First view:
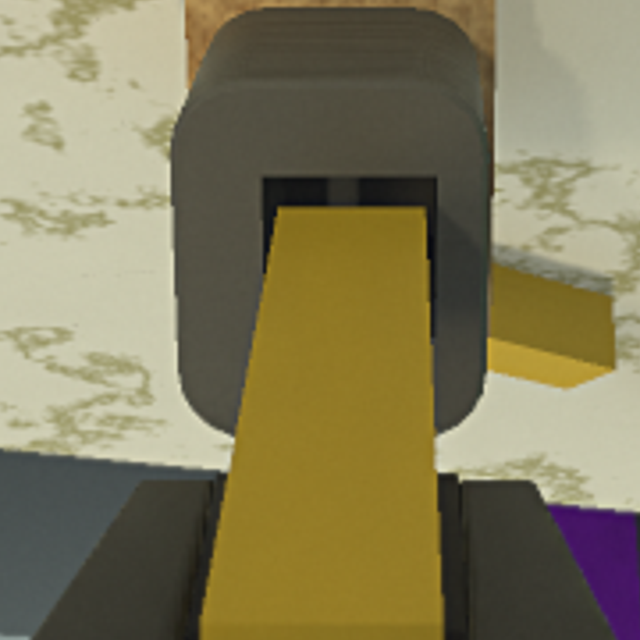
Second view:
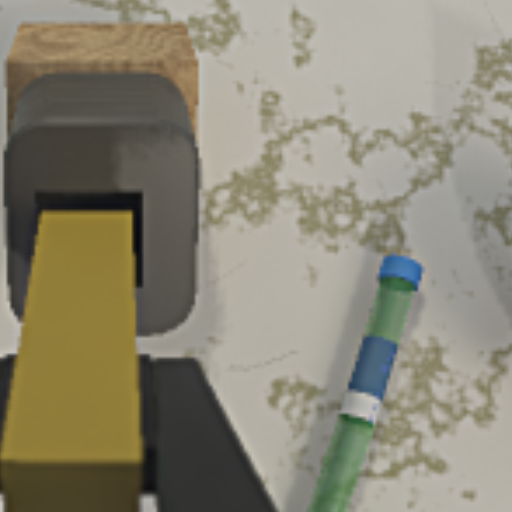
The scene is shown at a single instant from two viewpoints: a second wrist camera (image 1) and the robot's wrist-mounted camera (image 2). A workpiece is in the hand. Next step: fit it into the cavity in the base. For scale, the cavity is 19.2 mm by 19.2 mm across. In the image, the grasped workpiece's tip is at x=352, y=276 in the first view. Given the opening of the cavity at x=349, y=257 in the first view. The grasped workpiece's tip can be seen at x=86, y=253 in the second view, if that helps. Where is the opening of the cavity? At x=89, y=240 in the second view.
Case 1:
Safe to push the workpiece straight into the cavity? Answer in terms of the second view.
Yes. It's lined up and straight, so guide it straight in.
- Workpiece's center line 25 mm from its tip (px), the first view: x=344, y=389
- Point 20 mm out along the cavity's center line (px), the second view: x=87, y=292
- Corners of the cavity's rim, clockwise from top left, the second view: x=35, y=191, x=143, y=191, x=142, y=287, x=38, y=287
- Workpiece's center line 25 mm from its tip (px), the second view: x=82, y=323
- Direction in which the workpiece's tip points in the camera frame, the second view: [0.00, -0.26, 0.96]
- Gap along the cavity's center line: 5.1 mm
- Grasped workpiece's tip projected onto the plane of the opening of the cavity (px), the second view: x=87, y=241
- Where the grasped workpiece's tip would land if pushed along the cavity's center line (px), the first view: x=353, y=257
